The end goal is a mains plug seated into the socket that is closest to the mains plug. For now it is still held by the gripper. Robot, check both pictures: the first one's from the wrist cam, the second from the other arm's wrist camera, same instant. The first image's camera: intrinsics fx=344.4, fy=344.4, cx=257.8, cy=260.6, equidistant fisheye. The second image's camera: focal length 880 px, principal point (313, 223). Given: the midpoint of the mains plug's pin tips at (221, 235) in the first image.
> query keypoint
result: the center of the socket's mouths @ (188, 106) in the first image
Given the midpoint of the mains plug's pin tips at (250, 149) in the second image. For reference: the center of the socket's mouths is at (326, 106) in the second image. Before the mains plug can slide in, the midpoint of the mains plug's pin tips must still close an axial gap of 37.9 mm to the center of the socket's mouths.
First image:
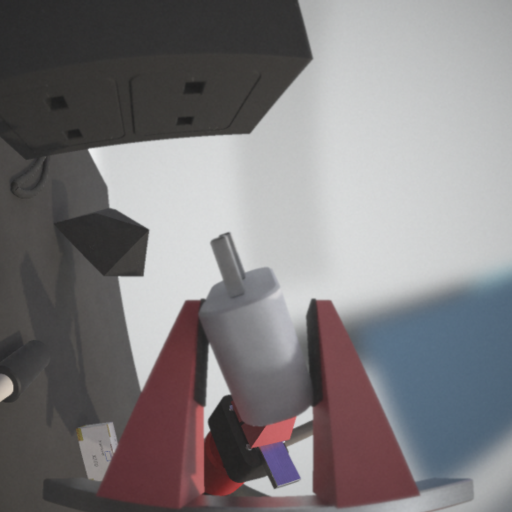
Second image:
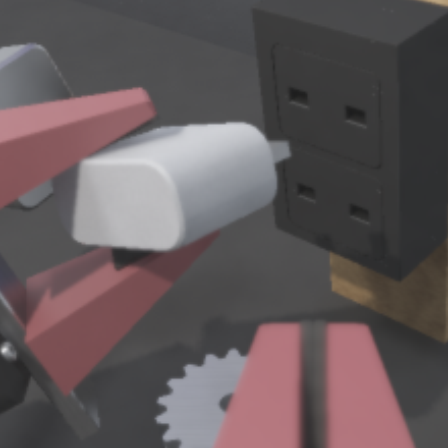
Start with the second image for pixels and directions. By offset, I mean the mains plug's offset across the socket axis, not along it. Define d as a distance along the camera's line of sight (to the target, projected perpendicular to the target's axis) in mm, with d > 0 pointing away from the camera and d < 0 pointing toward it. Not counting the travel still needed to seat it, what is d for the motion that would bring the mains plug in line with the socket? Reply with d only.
6.6
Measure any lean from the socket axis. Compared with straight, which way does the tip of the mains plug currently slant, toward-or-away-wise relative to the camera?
Away from the camera
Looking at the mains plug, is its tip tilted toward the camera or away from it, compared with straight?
away
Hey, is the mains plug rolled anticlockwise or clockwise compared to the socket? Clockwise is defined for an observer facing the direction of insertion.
anticlockwise
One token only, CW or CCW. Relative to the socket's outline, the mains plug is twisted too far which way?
CCW
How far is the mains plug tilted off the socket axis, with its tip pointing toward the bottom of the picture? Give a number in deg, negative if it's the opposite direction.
8
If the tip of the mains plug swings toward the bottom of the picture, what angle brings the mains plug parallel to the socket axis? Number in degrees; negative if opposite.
-8
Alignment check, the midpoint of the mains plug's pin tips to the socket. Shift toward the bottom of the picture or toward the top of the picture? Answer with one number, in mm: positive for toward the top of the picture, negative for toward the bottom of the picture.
-1.8
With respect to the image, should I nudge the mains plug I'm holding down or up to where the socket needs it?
down
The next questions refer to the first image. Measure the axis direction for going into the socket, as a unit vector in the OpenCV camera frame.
[-0.14, -0.99, -0.03]
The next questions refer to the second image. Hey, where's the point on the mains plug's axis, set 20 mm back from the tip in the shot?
(199, 170)
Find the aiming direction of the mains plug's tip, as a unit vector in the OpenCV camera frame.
[0.60, -0.33, 0.73]
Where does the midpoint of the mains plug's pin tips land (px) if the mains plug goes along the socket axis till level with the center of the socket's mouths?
(335, 93)
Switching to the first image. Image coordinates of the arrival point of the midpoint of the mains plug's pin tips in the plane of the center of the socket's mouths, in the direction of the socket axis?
(205, 111)
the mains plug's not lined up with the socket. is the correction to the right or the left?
to the left
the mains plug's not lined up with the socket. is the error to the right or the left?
to the right
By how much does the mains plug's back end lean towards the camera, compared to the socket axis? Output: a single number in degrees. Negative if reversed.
-4
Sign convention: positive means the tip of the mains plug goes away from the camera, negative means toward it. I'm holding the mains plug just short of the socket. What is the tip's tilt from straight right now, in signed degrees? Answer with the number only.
-4
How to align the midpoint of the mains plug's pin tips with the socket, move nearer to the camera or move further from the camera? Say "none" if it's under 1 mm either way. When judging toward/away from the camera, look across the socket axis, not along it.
nearer
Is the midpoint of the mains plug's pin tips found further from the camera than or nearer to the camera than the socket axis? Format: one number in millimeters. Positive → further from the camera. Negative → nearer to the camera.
4.9
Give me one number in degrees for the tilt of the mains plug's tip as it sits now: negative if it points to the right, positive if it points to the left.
+11°
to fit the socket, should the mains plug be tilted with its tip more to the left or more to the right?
right
